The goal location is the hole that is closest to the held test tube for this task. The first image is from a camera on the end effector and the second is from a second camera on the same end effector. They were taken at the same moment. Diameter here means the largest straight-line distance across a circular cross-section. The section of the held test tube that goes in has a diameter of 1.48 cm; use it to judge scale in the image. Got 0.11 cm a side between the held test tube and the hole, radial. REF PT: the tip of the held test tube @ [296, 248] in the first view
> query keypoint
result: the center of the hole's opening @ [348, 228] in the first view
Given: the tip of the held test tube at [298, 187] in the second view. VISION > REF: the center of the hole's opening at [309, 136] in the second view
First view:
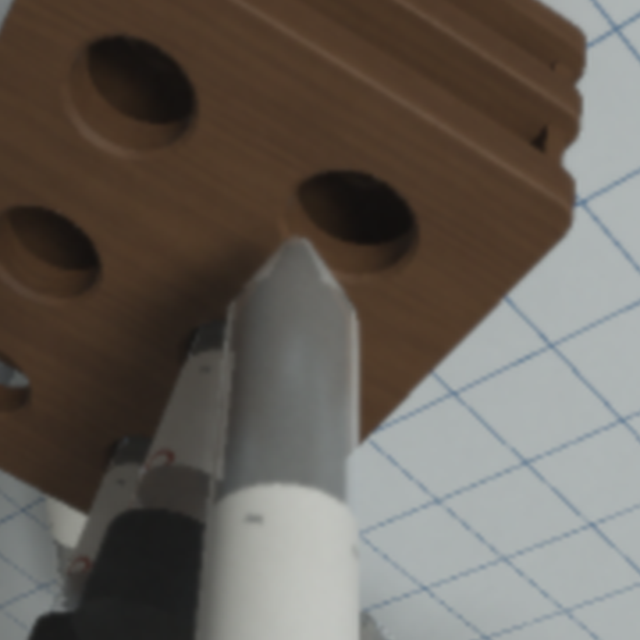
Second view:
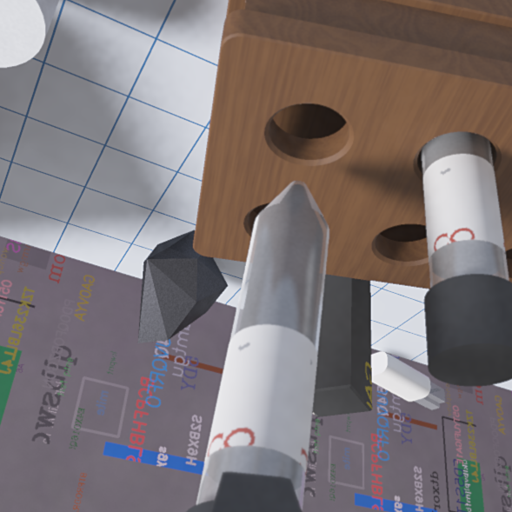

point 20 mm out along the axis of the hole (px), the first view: [315, 332]
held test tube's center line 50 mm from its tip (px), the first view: [279, 591]
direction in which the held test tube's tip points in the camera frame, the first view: [-0.04, -0.66, 0.75]
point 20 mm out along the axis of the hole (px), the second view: [305, 211]
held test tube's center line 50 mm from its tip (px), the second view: [267, 388]
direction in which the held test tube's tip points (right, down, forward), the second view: [0.09, -0.71, 0.70]
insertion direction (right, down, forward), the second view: [0.04, -0.82, 0.56]
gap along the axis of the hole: 9 mm
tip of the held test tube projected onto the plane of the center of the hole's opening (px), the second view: [300, 153]
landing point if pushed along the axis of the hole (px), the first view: [313, 202]
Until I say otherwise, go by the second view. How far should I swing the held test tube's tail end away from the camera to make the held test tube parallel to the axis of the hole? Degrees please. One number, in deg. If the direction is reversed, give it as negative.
10
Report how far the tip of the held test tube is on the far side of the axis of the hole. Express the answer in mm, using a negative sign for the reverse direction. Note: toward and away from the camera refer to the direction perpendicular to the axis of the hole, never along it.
6
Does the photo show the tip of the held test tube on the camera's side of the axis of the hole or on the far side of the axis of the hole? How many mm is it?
far side, 6 mm
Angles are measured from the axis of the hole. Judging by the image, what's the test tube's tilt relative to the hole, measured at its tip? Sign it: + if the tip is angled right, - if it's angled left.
3°
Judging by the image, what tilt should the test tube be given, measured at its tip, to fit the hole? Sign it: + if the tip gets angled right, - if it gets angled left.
-3°
